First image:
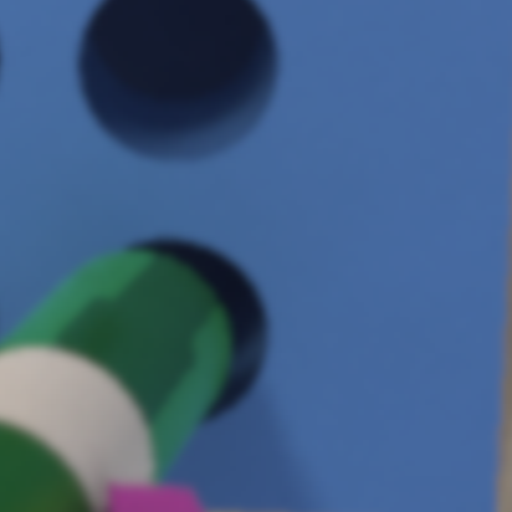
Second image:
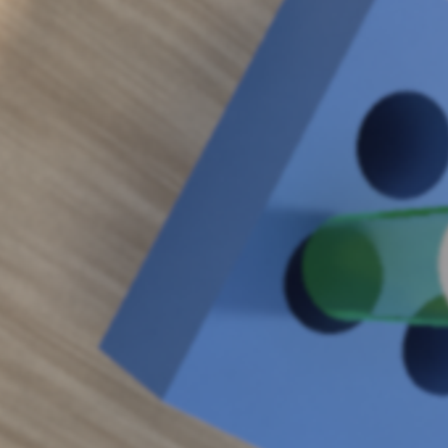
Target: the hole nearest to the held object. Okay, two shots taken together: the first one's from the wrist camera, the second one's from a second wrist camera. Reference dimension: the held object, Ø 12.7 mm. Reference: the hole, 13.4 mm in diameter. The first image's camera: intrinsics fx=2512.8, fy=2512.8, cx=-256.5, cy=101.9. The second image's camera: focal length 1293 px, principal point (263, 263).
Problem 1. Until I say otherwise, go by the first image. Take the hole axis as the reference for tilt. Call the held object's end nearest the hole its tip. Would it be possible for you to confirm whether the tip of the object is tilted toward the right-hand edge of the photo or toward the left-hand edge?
It is tilted toward the right-hand edge.
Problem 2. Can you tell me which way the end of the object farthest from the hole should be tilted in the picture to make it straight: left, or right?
Right
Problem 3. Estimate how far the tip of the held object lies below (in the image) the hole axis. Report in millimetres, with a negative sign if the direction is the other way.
+0.1
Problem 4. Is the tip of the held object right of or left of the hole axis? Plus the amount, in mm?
Left, 2.0 mm
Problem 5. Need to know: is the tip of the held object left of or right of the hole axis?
Left
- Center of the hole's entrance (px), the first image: (169, 333)
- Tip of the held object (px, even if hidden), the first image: (139, 339)
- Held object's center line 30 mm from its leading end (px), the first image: (36, 463)
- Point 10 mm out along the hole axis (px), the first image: (169, 372)
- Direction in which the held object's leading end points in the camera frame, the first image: [0.34, -0.15, 0.93]
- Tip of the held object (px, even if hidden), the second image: (345, 266)
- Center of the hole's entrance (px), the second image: (334, 280)
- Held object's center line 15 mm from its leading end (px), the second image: (415, 266)
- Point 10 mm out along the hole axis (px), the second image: (371, 295)
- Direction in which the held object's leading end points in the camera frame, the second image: [-0.46, 0.01, 0.89]
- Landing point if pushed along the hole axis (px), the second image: (340, 265)
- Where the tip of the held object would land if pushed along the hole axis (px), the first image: (139, 334)
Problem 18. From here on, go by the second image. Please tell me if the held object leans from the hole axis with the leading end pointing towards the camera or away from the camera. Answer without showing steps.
Towards
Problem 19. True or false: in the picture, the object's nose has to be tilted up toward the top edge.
True
